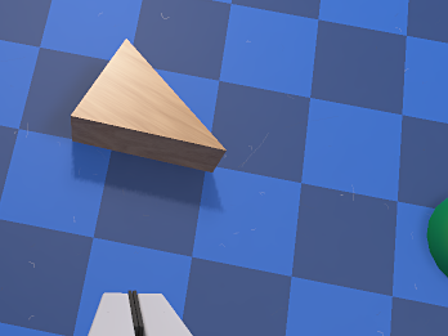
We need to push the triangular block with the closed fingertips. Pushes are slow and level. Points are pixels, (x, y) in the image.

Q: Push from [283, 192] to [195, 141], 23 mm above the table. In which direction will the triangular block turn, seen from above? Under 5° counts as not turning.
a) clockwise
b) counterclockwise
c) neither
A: c
